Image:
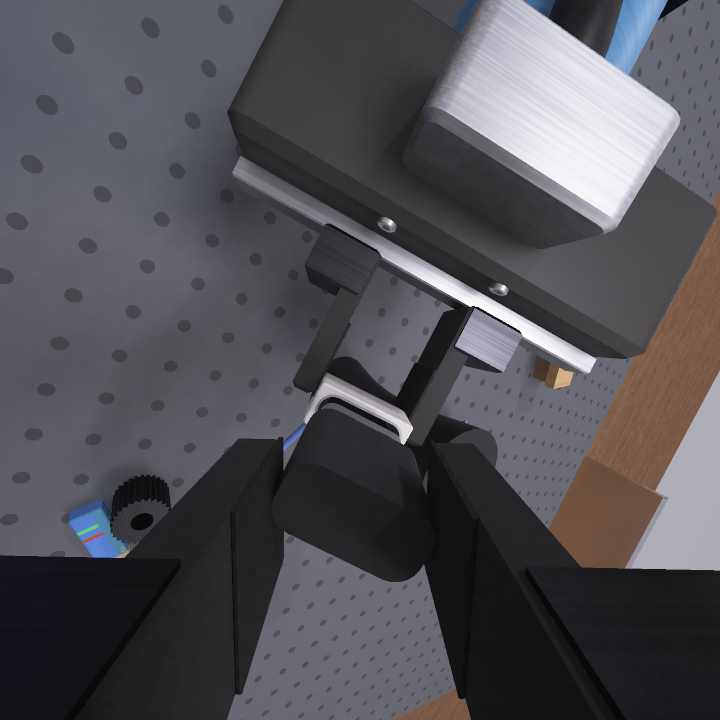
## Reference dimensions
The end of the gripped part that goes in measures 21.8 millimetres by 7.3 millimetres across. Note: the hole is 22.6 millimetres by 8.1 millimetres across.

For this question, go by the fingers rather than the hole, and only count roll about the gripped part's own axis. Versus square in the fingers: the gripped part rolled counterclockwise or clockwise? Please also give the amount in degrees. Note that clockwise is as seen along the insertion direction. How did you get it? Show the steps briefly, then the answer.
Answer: Across its leading end, its midline runs from [320, 410] to [398, 450]
Square in the fingers, that would run from [315, 429] to [403, 432]
So it's rolled about 27° clockwise
=> clockwise, 27°
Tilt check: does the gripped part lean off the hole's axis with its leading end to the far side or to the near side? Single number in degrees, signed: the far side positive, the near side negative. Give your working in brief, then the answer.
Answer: If it were straight, the gripped part would be seen about 22° from end-on
It's seen about 21° from end-on
Its tail end leans 22 - 21 = 1° to the near side, so its leading end points to the far side
=> +1
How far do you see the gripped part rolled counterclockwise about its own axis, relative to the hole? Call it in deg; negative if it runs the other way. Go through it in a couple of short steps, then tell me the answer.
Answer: Across its leading end, its midline runs from [320, 410] to [398, 450]
Matched to the hole, that would run from [320, 410] to [398, 450]
So it's rolled about 0°
=> 0
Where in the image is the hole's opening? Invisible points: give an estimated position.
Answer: [358, 425]
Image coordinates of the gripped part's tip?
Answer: [359, 430]
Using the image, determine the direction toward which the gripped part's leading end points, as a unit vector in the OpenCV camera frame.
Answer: [0.02, -0.17, 0.99]
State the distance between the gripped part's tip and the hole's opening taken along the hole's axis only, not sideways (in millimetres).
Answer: 4.0 mm
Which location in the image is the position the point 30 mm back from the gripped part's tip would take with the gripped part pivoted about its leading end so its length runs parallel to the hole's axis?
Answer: [368, 500]
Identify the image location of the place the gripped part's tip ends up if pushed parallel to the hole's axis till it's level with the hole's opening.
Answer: [358, 425]
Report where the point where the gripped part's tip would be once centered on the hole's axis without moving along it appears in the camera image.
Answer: [359, 430]
